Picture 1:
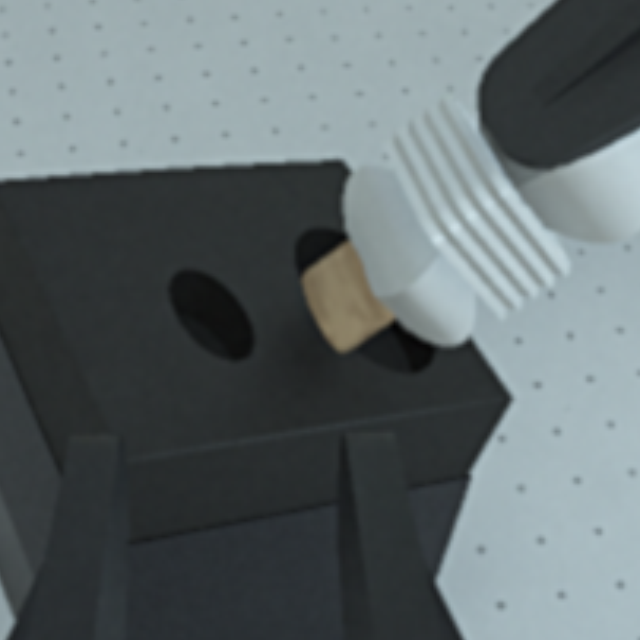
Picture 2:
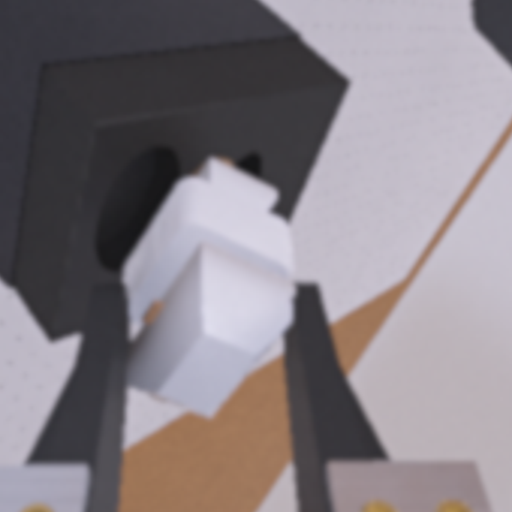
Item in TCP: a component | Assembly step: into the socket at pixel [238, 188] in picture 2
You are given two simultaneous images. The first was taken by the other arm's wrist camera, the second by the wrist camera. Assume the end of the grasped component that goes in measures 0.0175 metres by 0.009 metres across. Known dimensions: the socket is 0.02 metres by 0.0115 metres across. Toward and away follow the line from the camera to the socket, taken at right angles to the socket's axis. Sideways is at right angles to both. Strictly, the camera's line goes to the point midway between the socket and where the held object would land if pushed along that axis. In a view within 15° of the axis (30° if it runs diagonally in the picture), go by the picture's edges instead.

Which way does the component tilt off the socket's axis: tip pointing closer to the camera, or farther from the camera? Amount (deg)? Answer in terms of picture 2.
32 degrees farther

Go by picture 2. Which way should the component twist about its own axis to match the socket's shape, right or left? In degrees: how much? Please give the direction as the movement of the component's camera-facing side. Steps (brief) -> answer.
Across its tip, its midline runs from [187, 181] to [222, 198]
Matched to the socket, that would run from [184, 185] to [224, 193]
So it's rolled about 17° right
So: 17 degrees left

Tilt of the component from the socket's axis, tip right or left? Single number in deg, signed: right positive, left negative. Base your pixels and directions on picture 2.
20

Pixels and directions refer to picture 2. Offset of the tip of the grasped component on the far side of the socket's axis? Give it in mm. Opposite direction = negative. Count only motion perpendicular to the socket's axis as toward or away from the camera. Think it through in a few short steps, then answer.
Picture 2: tip at [205, 189], socket at [238, 188]
Picture 1: tip at [323, 313], socket at [211, 313]
Let g be the gap along the axis, d the offset away from picture 2's camera, and s the offset to the right in picture 2
s ≈ -5.6 mm
In picture 2 it looks -4.6 mm out along the axis: 0.85 g + 0.53 d + 0.01 s = -4.6
In picture 1 it looks 15.7 mm across the axis (right is positive): -0.99 d - 0.12 s = 15.7
Solving: g = 4.1 mm, d = -15.2 mm
So: -15.2

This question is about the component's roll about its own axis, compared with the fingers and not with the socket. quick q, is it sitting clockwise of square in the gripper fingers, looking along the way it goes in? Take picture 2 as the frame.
yes

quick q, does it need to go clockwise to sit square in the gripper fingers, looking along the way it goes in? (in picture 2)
no
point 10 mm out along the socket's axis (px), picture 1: [228, 263]
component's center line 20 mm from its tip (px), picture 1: [431, 235]
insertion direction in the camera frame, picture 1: [-0.27, 0.64, 0.72]
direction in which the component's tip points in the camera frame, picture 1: [-0.77, 0.53, 0.34]
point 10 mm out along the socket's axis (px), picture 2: [265, 216]
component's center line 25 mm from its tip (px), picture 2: [205, 262]
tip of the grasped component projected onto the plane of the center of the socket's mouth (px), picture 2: [193, 177]
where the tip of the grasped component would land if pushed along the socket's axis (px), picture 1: [314, 333]
